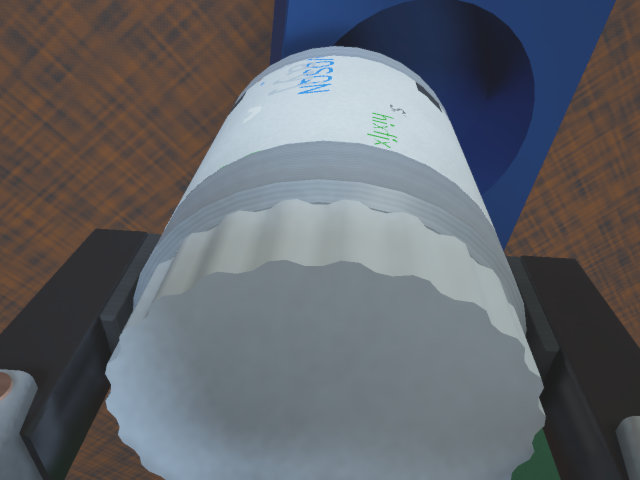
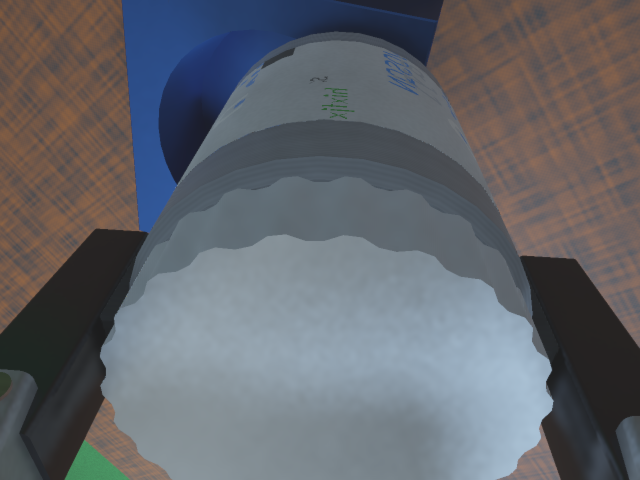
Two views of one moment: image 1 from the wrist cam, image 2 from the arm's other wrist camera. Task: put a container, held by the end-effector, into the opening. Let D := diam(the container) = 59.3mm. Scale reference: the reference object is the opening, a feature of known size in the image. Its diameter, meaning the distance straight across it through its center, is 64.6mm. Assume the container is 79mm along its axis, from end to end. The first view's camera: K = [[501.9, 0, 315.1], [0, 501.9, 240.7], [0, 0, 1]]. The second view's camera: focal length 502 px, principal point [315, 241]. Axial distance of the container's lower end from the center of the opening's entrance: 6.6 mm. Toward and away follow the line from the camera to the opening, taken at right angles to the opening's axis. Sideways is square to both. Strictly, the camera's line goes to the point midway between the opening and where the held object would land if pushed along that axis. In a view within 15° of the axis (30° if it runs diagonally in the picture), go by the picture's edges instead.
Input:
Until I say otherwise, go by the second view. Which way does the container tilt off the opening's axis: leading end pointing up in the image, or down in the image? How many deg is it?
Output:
Up, 2 degrees

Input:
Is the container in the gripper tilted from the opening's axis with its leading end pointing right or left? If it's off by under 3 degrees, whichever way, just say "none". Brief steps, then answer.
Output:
Leading end at [337, 152]
50 mm back along its center line: [329, 275]
If it were straight, that would be at [276, 262]
The difference has a component of 52.5 px right
At about 5.58 px/mm, that's 52.5 / 5.58 = 9.4 mm
Its rear end leans asin(9.4 / 50) = 11° that way, so its leading end points left
Final answer: Left

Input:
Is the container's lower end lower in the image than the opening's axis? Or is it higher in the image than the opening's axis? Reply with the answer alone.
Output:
Higher
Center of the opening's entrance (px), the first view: [416, 129]
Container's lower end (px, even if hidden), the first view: [336, 163]
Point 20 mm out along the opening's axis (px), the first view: [440, 164]
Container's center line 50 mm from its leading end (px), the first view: [328, 288]
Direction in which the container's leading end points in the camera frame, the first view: [0.06, -0.57, 0.82]
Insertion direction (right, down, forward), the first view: [-0.13, -0.60, 0.79]
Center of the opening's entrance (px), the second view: [263, 152]
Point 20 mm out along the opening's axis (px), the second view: [237, 183]
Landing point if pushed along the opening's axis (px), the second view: [342, 142]
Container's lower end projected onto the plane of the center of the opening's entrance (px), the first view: [332, 151]
